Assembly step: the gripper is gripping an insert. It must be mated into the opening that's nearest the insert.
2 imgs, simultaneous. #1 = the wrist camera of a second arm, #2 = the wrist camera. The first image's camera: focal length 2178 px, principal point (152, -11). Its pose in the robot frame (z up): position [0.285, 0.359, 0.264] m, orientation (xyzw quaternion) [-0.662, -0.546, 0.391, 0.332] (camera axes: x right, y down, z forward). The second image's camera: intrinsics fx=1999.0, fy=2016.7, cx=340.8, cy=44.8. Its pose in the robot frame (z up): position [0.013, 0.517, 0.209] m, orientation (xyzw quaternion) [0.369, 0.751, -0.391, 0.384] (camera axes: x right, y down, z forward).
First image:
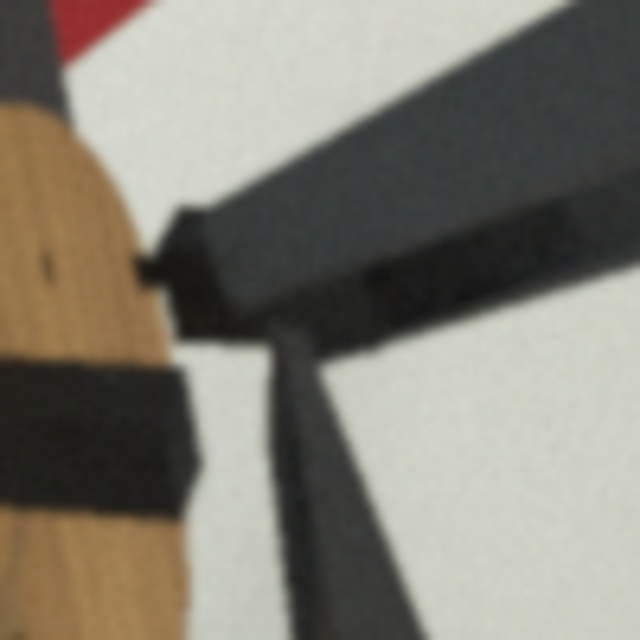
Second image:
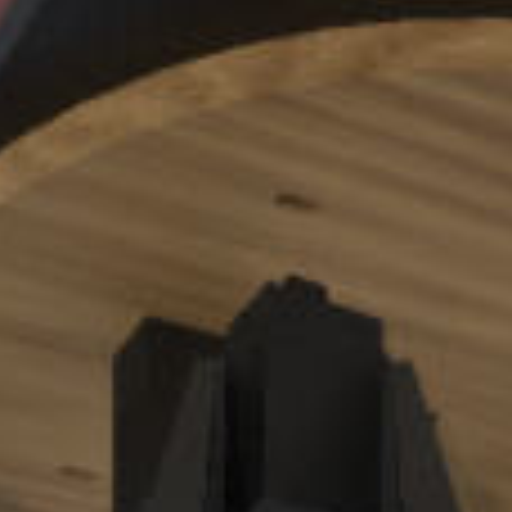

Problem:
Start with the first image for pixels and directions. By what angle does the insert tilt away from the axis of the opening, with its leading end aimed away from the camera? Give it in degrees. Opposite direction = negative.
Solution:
5
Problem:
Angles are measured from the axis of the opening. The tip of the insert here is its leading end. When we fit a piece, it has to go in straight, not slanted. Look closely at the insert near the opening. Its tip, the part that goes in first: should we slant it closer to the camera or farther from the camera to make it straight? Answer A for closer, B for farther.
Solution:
A
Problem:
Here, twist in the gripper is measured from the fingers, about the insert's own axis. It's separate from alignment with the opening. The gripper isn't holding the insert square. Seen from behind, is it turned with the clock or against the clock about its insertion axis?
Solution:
It's turned with the clock.
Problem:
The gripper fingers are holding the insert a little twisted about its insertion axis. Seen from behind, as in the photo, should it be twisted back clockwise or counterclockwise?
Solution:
Counterclockwise
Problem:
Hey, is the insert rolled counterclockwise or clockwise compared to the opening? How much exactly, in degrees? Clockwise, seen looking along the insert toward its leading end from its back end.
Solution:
Hard to tell from this view: somewhere between 14 degrees clockwise and 21 degrees counterclockwise. A closer look or another angle would help.
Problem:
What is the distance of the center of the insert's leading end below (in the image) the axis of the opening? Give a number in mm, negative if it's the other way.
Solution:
-0.1
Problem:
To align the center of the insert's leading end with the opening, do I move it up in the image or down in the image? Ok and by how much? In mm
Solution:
0.1 mm down
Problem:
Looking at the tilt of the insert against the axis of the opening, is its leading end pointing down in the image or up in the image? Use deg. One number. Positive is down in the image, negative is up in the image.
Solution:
0
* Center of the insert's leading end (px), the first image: (136, 271)
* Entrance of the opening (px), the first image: (47, 269)
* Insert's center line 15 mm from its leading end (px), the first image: (266, 277)
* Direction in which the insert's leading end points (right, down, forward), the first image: [-0.92, 0.01, 0.39]
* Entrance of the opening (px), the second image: (298, 205)
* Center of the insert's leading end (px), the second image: (305, 283)
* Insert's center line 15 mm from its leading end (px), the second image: (304, 414)
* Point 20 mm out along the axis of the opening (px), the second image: (311, 366)
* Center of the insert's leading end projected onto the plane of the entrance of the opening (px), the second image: (299, 203)
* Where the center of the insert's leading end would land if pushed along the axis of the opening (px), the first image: (48, 268)
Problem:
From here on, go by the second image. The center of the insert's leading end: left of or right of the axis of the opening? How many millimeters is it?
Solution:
0.1 mm right
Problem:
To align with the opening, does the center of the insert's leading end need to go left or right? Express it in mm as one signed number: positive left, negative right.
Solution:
0.1
